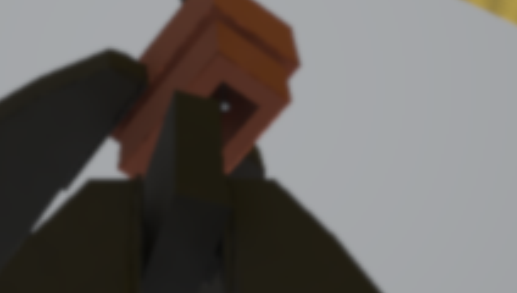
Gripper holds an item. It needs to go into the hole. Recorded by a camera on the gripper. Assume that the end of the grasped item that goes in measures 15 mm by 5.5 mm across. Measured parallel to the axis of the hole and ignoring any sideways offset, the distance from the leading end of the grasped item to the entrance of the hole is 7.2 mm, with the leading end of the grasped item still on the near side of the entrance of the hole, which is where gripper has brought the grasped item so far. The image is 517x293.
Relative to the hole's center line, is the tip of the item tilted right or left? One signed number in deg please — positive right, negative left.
0

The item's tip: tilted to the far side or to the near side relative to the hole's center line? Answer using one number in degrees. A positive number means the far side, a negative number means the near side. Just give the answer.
-3

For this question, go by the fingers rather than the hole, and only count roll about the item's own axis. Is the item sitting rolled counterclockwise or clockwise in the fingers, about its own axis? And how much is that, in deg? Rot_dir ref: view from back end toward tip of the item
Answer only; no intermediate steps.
Clockwise, 17°

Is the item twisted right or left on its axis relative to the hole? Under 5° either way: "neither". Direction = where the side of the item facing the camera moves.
Left

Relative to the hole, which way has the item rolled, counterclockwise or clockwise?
Counterclockwise

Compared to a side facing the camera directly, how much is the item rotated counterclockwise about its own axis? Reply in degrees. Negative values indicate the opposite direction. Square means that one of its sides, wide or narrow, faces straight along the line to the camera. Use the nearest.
-17

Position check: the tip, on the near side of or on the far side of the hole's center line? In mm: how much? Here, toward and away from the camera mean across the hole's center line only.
Near side, 2.9 mm

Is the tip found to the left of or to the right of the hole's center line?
Left

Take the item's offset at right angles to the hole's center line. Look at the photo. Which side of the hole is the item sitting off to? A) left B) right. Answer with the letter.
A
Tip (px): [178, 146]
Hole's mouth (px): [203, 137]
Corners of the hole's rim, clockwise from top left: [222, 80], [260, 106], [185, 192], [147, 167]
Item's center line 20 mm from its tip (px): [179, 248]
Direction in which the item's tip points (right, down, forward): [-0.01, -0.48, 0.88]
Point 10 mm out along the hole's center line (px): [204, 178]
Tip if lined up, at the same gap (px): [204, 166]
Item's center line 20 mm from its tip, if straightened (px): [177, 240]
